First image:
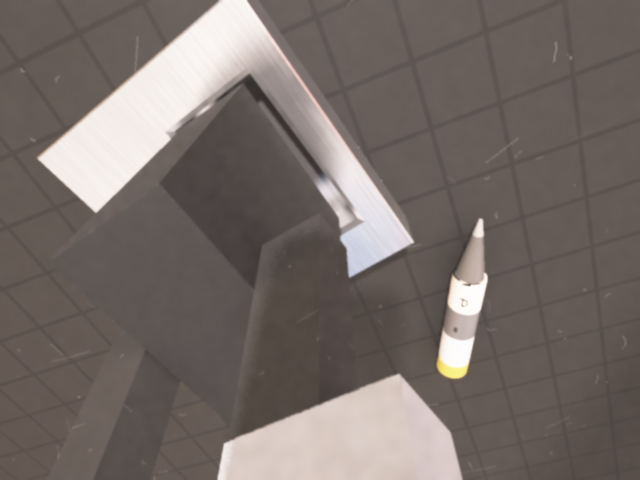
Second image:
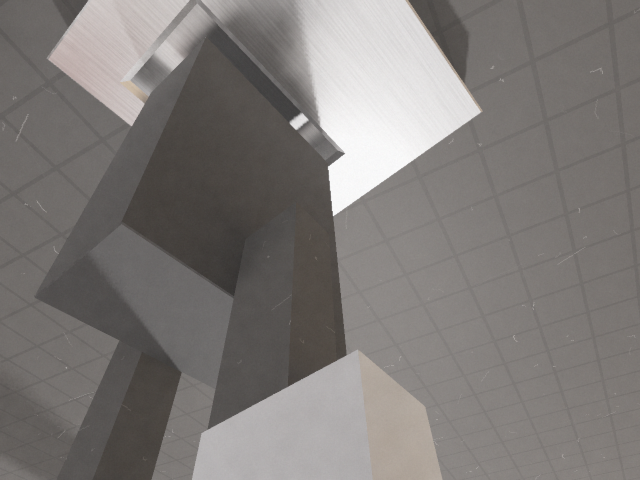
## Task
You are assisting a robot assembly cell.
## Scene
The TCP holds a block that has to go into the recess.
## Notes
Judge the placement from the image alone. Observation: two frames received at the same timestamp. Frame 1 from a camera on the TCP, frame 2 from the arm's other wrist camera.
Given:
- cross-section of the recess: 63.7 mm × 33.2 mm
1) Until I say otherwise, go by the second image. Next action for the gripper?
Tilt the block's tail end 2° nearer to the camera, pivoting on its leading end. Then guide it straight in.
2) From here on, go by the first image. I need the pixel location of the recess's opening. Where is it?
[270, 179]
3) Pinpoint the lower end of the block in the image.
[264, 174]
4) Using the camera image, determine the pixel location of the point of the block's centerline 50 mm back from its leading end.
[241, 247]
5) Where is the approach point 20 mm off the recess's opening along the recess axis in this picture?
[263, 204]
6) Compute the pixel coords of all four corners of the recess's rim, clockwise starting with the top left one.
[172, 133], [248, 74], [358, 220], [287, 262]
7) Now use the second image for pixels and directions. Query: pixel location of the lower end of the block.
[245, 129]
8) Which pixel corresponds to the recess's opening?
[239, 120]
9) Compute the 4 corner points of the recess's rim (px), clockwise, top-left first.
[196, 4], [338, 153], [271, 205], [128, 82]
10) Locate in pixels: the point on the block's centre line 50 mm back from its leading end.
[227, 227]
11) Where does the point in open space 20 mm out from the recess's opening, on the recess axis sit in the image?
[232, 149]
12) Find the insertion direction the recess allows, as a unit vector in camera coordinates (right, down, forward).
[-0.02, -0.64, 0.77]
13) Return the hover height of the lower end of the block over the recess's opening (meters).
0.002 m
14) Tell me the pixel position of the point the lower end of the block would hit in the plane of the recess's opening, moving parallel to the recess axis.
[245, 126]
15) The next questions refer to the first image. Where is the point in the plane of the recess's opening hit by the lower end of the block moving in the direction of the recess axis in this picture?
[265, 172]
